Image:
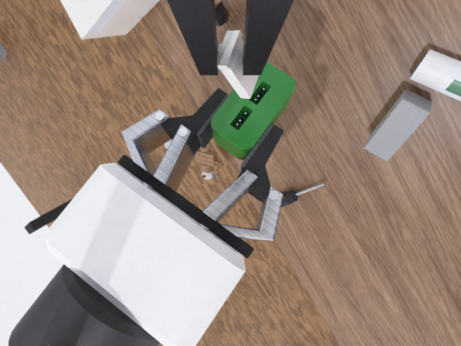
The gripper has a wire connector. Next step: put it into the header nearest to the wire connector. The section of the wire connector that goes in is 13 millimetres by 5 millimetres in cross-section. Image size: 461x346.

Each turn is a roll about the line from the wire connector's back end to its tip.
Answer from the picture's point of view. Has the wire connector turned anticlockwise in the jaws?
No
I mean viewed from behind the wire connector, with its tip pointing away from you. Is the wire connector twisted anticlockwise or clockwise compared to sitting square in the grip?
Clockwise
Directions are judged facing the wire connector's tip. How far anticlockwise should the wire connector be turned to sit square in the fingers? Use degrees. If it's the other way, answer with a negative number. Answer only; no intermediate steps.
-21
